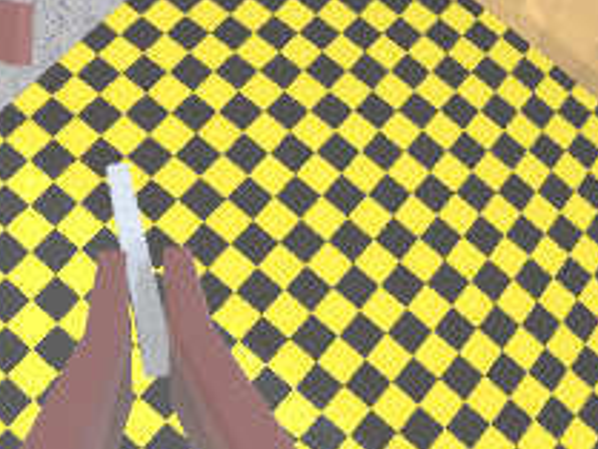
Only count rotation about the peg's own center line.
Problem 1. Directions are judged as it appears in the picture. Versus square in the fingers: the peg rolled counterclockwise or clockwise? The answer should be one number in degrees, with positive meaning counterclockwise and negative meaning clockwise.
4
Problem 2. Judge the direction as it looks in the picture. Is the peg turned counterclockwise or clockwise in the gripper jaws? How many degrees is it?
counterclockwise, 4°
